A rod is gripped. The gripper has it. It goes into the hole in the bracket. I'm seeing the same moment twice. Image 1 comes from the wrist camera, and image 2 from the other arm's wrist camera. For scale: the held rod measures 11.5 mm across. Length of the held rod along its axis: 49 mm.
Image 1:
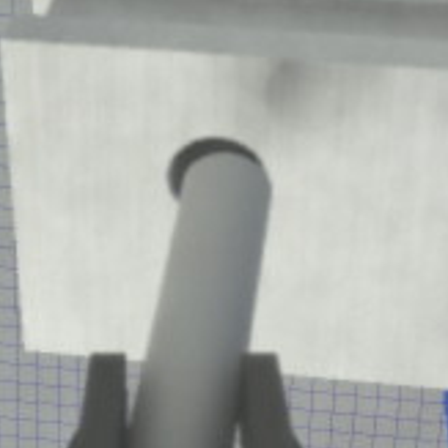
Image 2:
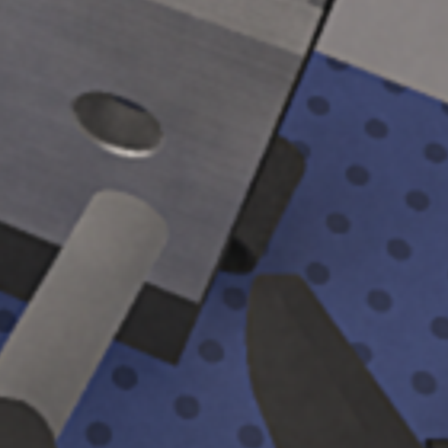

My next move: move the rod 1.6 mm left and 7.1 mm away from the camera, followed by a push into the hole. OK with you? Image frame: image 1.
No. Swing the rod's rear end 5° toward the camera, pivoting on its tip. Then make that move, and push it straight in.
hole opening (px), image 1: (217, 180)
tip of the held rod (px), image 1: (228, 188)
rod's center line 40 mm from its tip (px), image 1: (184, 421)
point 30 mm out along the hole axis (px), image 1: (189, 317)
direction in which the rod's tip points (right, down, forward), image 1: [0.15, -0.64, 0.75]
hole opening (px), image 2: (116, 124)
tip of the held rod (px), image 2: (130, 218)
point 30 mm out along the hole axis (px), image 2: (33, 301)
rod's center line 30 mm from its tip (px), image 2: (27, 396)
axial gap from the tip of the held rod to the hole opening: 11.7 mm
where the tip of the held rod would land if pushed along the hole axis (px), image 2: (159, 152)
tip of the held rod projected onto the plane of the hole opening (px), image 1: (237, 140)
